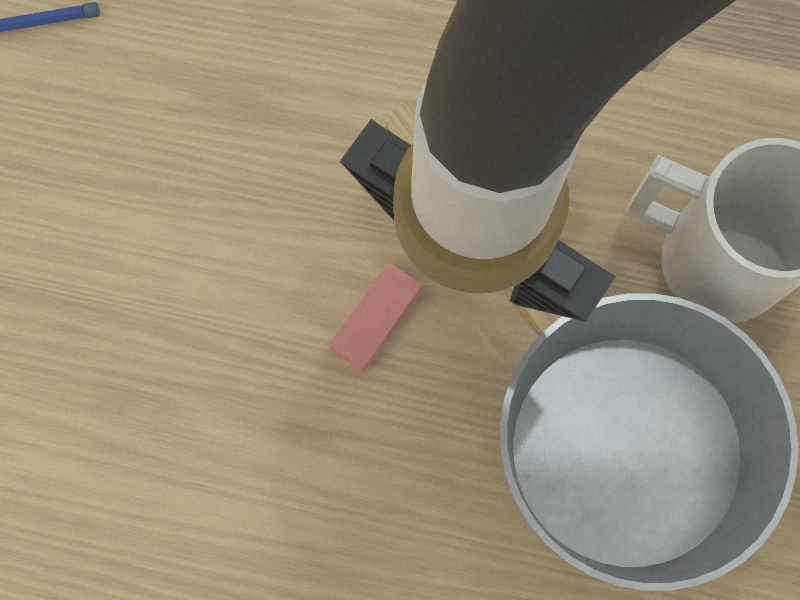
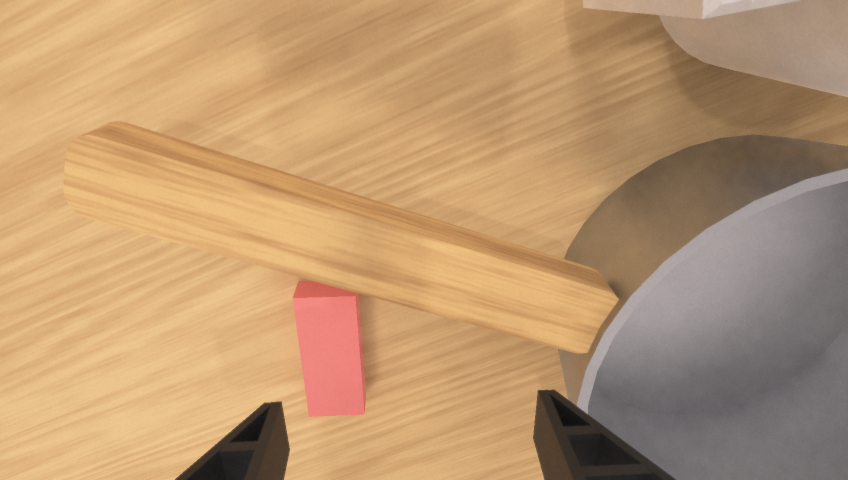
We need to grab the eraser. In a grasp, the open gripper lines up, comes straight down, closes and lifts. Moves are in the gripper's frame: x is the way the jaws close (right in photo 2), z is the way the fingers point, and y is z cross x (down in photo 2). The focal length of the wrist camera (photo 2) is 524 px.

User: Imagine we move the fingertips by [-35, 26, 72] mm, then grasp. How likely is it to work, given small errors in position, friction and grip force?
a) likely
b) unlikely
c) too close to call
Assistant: c

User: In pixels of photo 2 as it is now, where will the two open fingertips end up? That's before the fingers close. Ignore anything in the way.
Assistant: [237, 339] and [395, 333]

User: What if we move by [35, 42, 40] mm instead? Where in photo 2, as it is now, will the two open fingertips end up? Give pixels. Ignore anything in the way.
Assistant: [427, 426] and [599, 418]
